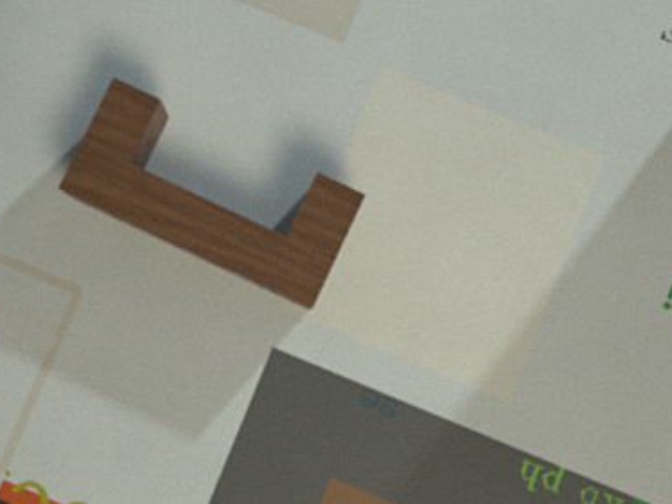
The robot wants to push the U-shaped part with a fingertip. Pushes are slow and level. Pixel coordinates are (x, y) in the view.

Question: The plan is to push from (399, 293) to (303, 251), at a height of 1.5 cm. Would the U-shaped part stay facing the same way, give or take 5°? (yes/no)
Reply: yes
